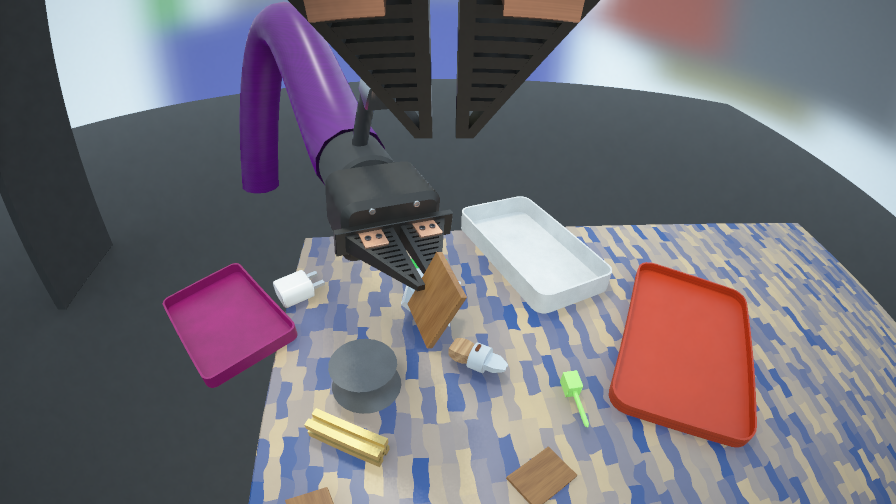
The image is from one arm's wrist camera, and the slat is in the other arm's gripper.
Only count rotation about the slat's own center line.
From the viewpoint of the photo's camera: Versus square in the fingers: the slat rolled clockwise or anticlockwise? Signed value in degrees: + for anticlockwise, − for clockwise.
-17.7
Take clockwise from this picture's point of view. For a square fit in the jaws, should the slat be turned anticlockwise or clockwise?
Anticlockwise
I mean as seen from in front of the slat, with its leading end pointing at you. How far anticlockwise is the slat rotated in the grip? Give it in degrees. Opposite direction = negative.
-17.7
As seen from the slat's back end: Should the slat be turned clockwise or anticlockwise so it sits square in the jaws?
Clockwise
